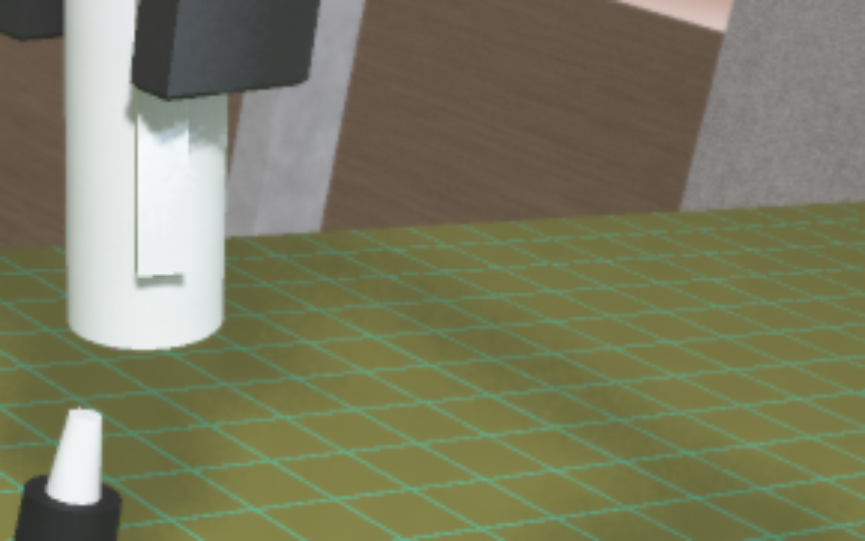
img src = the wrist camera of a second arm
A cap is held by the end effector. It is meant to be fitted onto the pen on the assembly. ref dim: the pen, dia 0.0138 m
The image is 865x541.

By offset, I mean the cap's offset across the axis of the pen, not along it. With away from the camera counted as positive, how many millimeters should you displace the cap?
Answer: -2 mm

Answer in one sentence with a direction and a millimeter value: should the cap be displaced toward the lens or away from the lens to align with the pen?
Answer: It should be displaced 2 mm toward the lens.

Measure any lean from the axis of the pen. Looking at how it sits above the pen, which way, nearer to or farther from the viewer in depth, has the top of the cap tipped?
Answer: Toward the viewer

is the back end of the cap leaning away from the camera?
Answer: no

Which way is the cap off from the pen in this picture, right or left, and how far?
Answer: Right, 5 mm

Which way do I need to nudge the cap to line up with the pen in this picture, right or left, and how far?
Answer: Left, 5 mm

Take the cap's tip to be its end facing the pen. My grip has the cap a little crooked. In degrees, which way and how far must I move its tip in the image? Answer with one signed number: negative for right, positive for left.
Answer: 8°

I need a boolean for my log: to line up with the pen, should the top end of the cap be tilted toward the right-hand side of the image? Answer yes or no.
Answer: yes

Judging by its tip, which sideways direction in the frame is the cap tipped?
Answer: Right
